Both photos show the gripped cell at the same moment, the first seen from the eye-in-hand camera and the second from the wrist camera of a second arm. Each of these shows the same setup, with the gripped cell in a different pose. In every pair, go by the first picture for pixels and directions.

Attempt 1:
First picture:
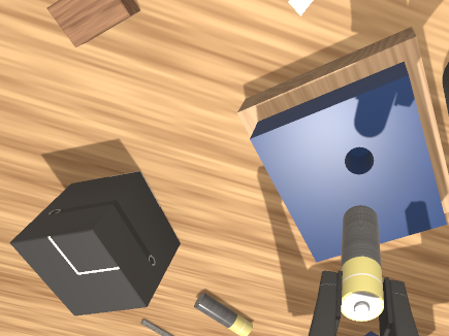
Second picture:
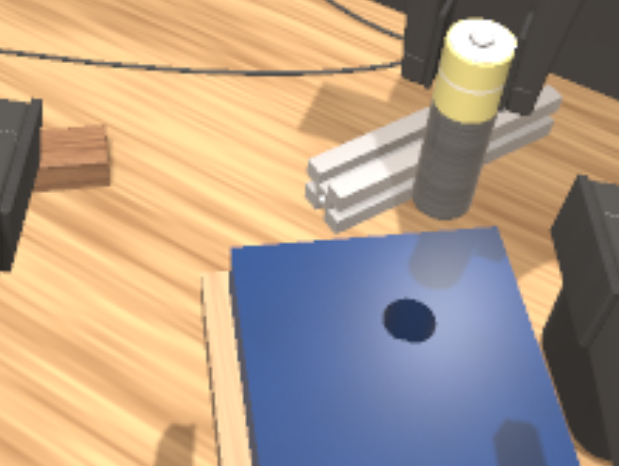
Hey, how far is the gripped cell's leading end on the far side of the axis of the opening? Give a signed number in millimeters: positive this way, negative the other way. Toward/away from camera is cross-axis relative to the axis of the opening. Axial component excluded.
0.0
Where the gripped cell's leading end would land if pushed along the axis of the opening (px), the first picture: (359, 161)

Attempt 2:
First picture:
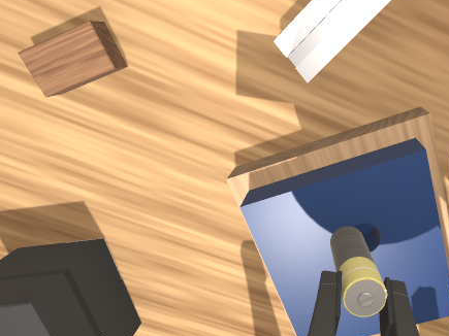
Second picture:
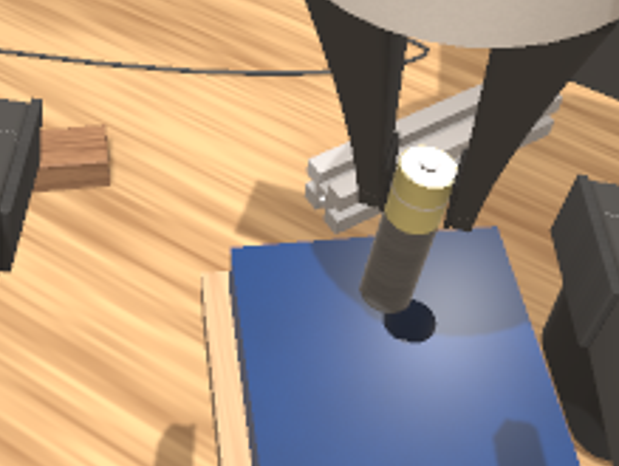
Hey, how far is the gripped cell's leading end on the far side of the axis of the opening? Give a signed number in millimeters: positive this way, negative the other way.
-3.4
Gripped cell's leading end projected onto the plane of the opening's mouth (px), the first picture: (346, 234)

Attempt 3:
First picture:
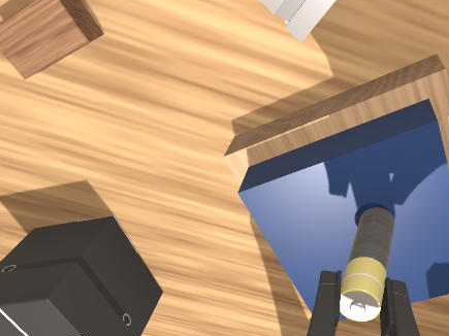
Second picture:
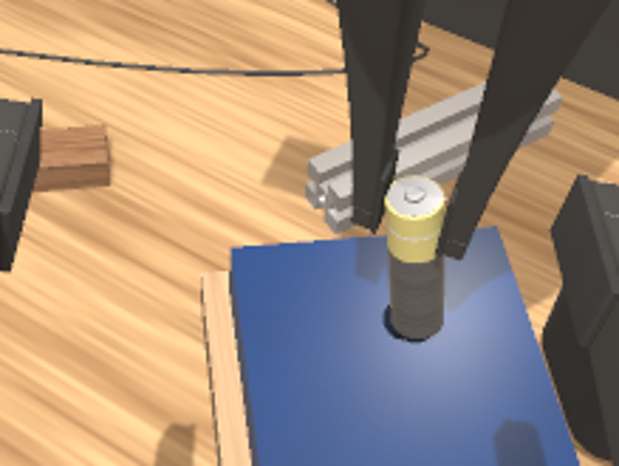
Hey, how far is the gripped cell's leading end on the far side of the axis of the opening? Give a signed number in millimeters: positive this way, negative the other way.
0.5
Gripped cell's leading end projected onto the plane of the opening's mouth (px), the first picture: (377, 218)

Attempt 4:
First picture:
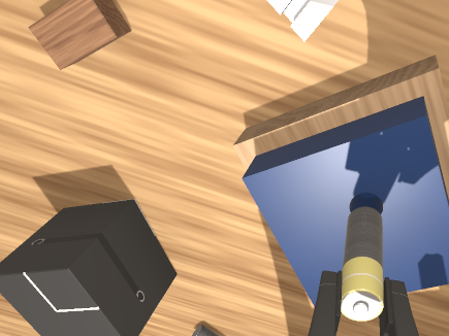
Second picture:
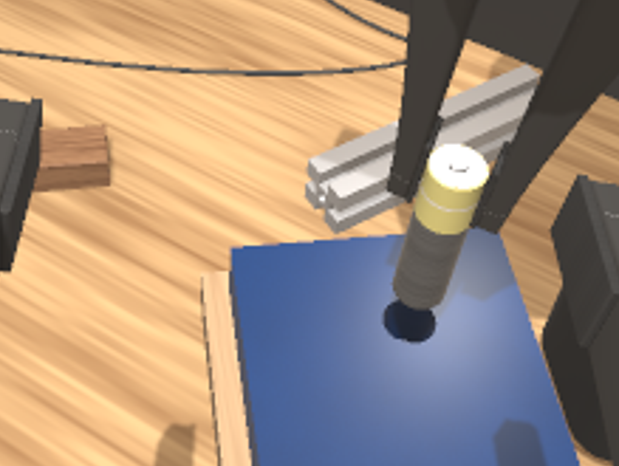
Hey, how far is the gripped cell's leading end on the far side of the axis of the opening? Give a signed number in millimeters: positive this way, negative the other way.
-1.7
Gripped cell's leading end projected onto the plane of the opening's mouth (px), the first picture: (367, 204)
